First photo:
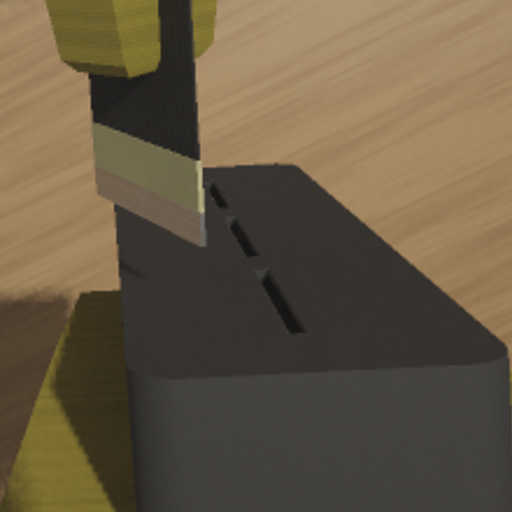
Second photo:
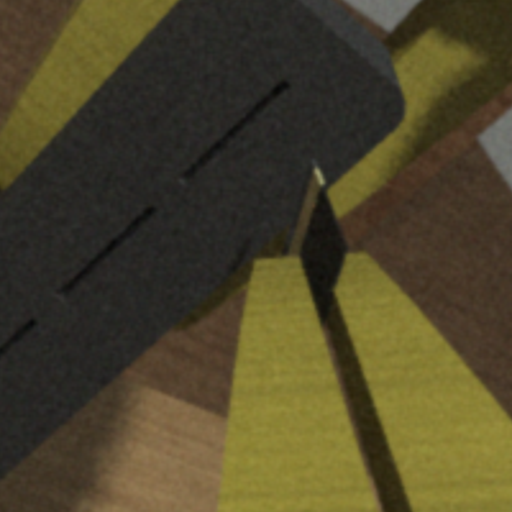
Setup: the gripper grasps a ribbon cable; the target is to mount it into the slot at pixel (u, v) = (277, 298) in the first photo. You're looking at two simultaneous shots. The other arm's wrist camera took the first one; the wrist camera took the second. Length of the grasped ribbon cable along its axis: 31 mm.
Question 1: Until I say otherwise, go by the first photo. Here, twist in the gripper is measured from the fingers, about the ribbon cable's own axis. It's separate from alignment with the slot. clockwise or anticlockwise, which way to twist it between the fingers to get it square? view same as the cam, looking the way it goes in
anticlockwise
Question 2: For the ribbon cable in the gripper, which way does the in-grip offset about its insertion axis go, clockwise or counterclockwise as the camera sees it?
clockwise
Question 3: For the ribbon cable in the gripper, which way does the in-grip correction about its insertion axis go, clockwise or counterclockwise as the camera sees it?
counterclockwise
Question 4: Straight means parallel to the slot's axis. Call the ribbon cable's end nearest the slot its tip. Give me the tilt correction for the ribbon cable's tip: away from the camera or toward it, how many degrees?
Toward the camera, 7°
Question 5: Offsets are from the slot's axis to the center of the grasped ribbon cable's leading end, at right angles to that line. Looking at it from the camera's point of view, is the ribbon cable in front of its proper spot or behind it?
behind
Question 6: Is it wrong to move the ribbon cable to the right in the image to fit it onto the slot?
No
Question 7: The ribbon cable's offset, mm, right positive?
-15 mm
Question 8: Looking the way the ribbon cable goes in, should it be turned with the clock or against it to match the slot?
With it
